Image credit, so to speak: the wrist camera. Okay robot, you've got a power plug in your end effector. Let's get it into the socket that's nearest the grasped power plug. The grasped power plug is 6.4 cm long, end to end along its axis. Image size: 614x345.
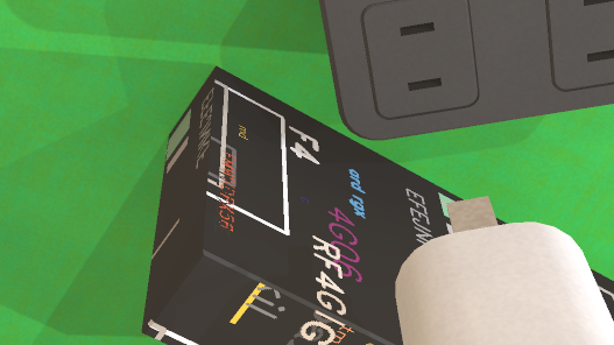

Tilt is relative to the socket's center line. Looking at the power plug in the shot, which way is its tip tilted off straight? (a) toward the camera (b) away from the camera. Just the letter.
b
